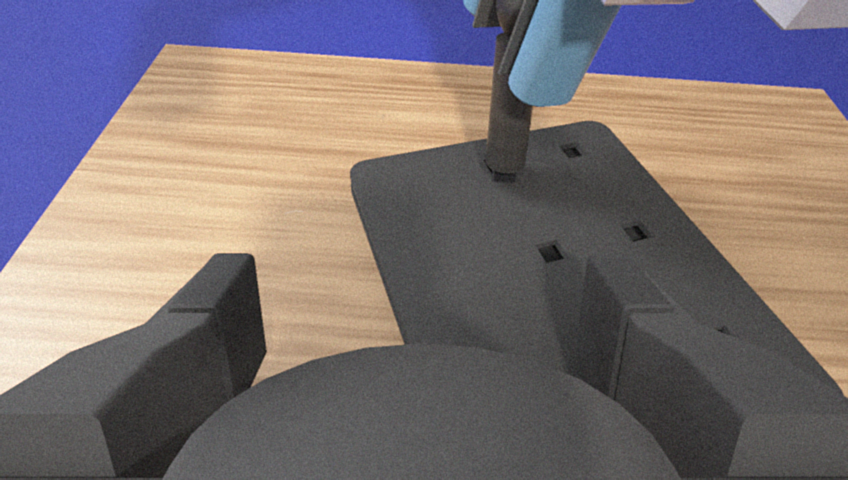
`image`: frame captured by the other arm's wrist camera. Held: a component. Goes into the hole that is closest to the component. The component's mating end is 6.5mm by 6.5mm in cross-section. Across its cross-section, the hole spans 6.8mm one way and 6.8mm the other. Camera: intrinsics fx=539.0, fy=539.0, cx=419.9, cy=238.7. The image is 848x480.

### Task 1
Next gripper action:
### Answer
Swing the component's rear end 5° right and 12° towards the camera, pivoting on its lower end. Roll it 21° counterclockwise, as seen from its rear end. Shift the component 2.7 mm left and 6.2 mm away from the camera. Then push it straight in.
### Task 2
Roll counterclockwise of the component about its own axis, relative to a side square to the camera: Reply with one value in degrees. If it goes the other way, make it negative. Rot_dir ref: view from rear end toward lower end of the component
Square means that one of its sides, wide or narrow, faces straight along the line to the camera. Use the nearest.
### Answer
8
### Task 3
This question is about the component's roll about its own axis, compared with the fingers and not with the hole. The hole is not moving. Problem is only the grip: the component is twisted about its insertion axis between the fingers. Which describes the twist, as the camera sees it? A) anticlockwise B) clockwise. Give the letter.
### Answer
B
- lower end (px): (503,176)
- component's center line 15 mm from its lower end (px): (508,130)
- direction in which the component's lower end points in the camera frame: [-0.01, 0.81, 0.58]
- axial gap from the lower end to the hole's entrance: 1.1 mm
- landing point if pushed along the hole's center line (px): (502,179)
